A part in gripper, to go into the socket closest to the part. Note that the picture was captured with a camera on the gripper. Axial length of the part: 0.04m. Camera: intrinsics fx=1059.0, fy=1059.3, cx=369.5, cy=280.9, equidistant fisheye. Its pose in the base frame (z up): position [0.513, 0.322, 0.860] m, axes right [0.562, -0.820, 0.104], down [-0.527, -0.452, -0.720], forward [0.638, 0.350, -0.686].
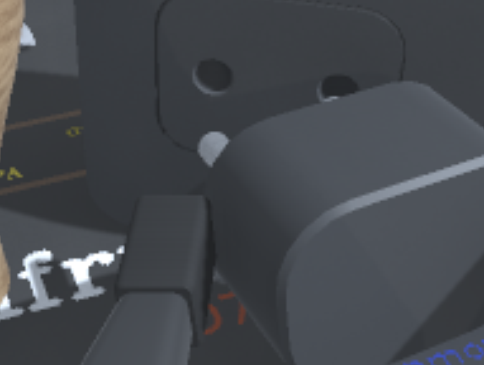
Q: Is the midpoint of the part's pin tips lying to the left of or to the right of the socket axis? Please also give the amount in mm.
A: Right, 1 mm
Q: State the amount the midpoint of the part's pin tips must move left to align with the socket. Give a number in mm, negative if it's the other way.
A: 1
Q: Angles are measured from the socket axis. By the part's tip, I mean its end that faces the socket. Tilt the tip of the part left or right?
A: Right
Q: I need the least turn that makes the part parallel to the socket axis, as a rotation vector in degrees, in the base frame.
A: [4, -7, -34]
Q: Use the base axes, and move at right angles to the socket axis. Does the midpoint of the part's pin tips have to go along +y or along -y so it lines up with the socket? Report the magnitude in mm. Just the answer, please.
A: +y, 1 mm
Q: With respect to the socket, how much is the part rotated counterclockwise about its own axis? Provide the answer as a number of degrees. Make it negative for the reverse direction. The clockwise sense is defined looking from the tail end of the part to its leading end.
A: 6
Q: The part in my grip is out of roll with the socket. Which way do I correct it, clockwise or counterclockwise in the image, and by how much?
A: Clockwise, by 6°.
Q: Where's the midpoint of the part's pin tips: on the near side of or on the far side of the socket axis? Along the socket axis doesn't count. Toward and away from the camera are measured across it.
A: Far side
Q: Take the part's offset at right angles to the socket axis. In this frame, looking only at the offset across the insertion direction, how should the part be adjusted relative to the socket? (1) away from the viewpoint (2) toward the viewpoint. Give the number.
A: 2
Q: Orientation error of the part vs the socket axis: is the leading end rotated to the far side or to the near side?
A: Far side
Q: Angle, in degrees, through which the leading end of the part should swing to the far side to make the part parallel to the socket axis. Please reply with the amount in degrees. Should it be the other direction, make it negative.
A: -16
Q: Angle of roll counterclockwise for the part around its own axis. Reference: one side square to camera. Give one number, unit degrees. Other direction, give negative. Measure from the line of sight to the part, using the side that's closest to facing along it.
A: -34
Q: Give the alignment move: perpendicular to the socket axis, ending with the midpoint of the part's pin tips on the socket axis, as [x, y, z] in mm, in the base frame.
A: [-0.4, 0.7, 1.7]
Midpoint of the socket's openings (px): [275, 84]
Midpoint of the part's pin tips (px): [271, 125]
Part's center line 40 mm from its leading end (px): [418, 273]
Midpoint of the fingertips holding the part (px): [369, 225]
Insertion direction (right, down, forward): [0.08, -0.68, 0.73]
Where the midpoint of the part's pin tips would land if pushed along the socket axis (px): [280, 94]
